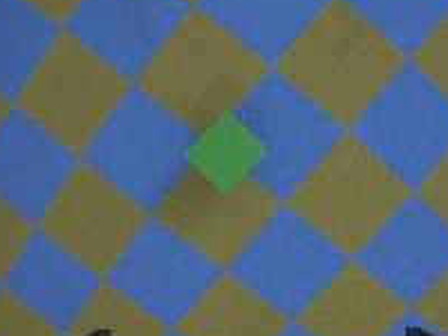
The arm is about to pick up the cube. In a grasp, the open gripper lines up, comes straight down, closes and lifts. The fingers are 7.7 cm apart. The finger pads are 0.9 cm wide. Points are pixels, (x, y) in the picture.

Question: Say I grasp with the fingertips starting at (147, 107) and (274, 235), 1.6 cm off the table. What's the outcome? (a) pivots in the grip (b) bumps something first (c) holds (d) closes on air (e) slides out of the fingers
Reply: c
